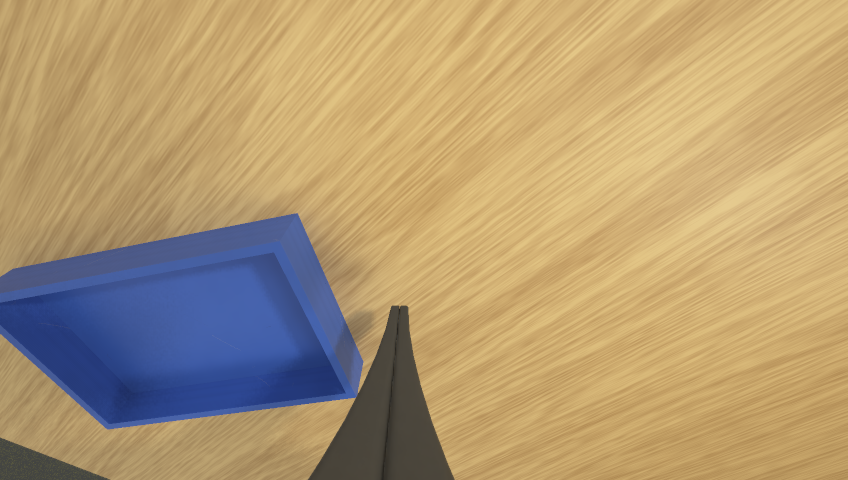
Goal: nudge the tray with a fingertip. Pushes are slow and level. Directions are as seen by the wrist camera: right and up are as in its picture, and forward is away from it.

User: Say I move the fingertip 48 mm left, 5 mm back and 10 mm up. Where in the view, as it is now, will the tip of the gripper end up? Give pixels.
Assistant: [279, 292]

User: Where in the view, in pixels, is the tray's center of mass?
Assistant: [195, 328]

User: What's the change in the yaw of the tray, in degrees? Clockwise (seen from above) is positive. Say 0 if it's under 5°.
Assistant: -7
